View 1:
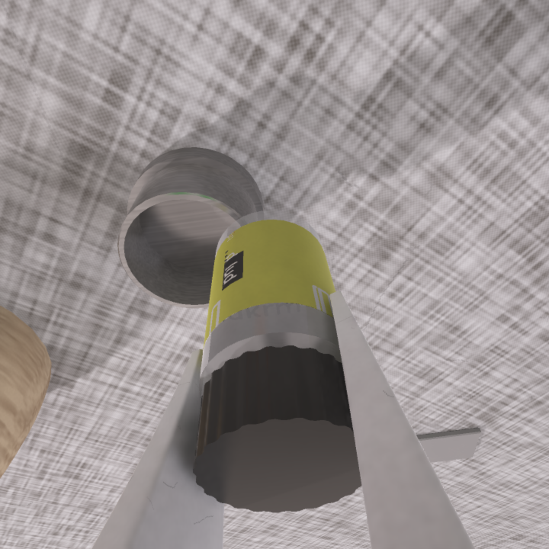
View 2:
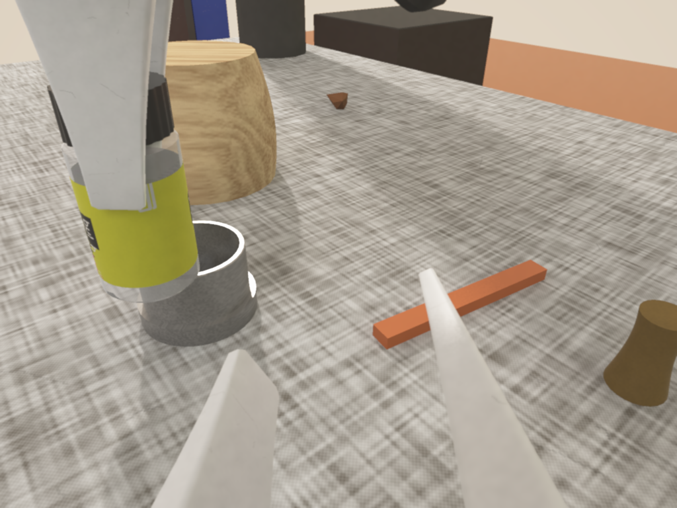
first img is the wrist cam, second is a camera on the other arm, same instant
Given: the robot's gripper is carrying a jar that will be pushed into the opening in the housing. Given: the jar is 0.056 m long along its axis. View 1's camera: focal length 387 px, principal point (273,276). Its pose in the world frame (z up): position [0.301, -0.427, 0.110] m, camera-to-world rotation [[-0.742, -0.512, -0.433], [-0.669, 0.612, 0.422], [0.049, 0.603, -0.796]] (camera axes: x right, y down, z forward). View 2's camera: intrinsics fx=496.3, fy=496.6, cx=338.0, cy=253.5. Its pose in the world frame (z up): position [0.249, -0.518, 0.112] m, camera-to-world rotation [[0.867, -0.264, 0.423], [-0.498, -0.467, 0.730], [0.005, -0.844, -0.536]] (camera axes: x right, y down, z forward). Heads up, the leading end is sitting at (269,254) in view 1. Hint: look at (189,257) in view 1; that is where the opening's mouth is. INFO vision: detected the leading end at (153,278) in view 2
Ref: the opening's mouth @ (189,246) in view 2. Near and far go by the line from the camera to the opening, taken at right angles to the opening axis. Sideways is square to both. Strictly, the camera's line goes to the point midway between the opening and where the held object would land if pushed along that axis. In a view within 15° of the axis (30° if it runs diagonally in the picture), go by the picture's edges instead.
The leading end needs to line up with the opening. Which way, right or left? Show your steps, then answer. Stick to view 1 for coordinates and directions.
Leading end at (269,254), opening at (189,257)
Gap along the axis ≈ 1.4 mm
Pushed straight in, it lands at (269,251)
Its miss has a component of 79.0 px right
Scale that way ≈ 3.86 px/mm
Offset = 79.0 / 3.86 = 20.5 mm
=> left
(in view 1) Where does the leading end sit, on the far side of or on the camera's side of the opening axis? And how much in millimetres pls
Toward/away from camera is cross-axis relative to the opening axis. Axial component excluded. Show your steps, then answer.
View 1: leading end at (269,254), opening at (189,257)
View 2: leading end at (153,278), opening at (189,246)
Let g be the gap along the axis, d the offset away from view 1's camera, and s the offset to the right in view 1
s ≈ 20.5 mm
In view 1 it looks -5.1 mm out along the axis: 0.58 g + 0.81 d - 0.14 s = -5.1
In view 2 it looks -7.5 mm out along the axis: 0.86 g + 0.35 d - 0.36 s = -7.5
Solving: g = 1.4 mm, d = -3.7 mm
=> 3.7 mm to the camera's side
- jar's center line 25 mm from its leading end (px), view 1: (274,320)
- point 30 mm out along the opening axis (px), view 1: (170,342)
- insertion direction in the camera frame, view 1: [-0.05, -0.60, 0.80]
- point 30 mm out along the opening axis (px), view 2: (173,160)
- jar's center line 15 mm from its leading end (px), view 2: (143,234)
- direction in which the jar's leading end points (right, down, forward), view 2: [-0.02, 0.84, 0.54]
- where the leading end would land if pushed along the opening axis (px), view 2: (154,282)
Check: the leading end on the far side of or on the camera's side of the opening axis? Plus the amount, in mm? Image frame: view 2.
16.7 mm to the camera's side
